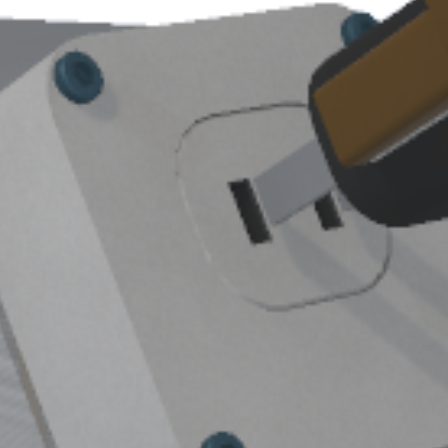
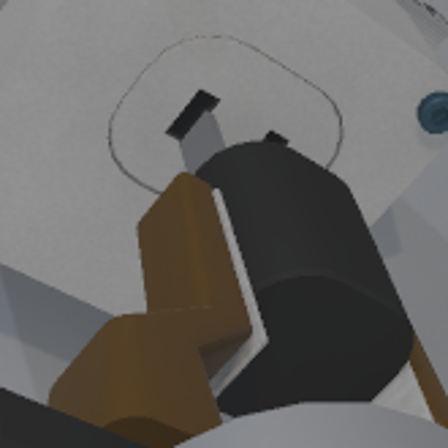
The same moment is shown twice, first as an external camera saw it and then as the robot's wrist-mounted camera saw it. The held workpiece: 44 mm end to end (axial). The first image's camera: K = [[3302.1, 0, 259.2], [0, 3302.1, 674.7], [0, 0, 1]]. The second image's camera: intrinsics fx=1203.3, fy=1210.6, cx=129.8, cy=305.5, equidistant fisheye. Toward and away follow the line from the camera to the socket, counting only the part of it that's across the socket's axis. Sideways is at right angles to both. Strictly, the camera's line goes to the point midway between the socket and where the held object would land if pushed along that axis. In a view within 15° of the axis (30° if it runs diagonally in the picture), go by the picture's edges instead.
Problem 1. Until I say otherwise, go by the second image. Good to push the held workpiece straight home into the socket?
Yes. It's lined up and straight, so guide it straight in.
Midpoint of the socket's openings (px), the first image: [286, 204]
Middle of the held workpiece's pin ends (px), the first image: [300, 196]
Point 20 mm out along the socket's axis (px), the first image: [386, 141]
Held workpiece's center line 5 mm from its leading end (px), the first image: [325, 180]
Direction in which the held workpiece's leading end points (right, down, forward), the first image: [-0.60, 0.28, 0.75]
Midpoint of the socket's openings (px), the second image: [228, 136]
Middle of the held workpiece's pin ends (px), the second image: [232, 148]
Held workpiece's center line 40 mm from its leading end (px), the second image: [297, 338]
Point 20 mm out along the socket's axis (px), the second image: [257, 220]
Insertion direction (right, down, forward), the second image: [-0.12, -0.64, 0.76]
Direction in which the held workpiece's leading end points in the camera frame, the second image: [-0.12, -0.64, 0.76]
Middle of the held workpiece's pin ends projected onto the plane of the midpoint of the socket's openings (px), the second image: [228, 137]
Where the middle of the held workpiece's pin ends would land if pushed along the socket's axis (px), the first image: [286, 204]
